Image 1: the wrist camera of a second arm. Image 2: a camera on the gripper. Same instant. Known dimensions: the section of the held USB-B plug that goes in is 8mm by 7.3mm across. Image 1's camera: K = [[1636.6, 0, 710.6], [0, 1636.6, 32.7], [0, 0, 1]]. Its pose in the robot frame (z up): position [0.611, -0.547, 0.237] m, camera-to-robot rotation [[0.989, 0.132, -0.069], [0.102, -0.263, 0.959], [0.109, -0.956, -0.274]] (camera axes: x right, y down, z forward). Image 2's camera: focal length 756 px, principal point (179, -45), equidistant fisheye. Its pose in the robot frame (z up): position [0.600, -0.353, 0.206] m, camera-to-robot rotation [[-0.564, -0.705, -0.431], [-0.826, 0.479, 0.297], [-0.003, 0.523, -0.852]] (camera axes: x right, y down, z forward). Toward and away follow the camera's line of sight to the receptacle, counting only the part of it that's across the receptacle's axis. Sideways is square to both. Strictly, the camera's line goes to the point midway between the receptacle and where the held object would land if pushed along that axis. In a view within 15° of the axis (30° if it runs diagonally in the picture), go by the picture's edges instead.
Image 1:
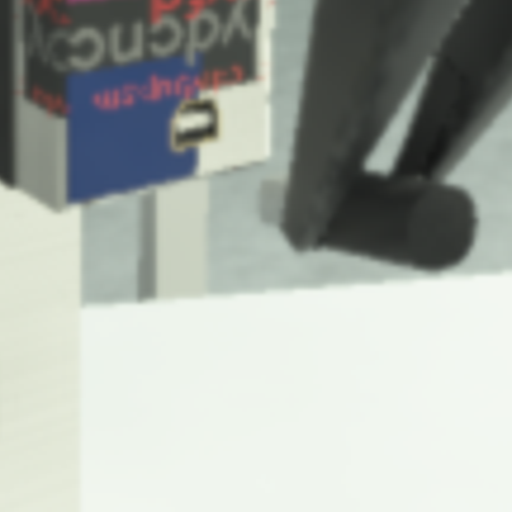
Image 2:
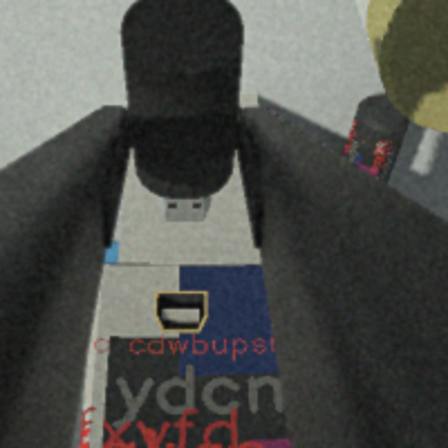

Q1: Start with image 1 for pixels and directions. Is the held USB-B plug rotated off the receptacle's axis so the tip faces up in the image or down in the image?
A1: down
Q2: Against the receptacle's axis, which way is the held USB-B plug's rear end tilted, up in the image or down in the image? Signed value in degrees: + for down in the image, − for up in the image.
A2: -10
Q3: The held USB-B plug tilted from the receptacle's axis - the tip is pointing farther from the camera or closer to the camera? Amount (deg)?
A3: farther, 6°
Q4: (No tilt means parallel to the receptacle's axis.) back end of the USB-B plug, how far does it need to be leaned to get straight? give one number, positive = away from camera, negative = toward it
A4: +6°
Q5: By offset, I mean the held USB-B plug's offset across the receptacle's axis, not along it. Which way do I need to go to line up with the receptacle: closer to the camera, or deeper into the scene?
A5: Closer to the camera.
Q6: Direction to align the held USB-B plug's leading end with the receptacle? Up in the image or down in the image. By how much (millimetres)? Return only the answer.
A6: up, 4.7 mm
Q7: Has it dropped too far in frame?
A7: Yes
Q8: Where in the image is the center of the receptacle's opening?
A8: (197, 122)
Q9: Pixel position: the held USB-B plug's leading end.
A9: (277, 195)
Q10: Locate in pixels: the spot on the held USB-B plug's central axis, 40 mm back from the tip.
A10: (439, 228)
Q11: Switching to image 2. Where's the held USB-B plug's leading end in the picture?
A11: (184, 201)
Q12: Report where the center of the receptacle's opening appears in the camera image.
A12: (180, 311)
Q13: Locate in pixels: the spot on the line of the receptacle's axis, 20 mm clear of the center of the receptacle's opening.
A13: (181, 245)
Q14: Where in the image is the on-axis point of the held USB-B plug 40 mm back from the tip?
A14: (182, 33)
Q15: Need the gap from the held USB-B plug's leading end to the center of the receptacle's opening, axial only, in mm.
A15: 24.3 mm
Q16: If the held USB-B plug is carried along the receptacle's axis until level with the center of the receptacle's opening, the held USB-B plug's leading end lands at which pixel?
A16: (184, 286)
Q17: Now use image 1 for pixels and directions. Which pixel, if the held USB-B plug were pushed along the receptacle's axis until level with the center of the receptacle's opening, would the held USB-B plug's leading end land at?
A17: (193, 151)
